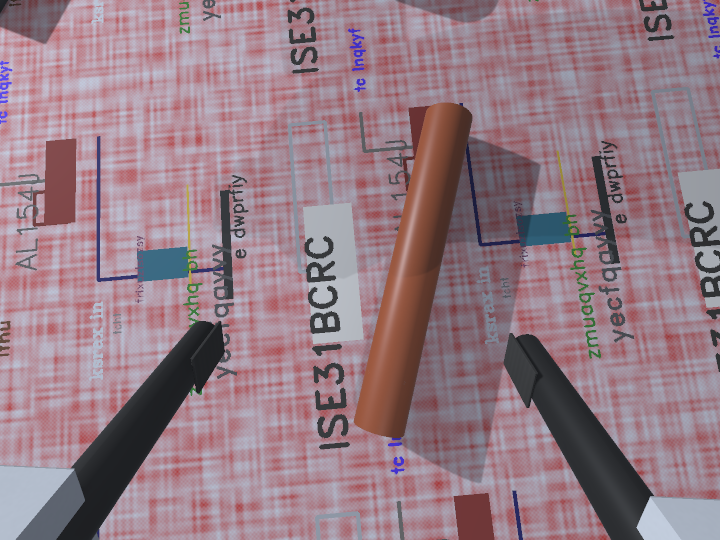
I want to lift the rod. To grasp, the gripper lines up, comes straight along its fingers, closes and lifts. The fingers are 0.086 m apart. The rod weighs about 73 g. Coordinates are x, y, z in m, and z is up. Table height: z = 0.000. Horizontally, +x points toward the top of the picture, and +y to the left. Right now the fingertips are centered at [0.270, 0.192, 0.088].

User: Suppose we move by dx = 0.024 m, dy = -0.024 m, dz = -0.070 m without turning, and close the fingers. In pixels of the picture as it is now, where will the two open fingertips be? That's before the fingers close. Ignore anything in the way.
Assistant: [326, 281] and [500, 288]

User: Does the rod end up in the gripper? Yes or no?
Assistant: Yes
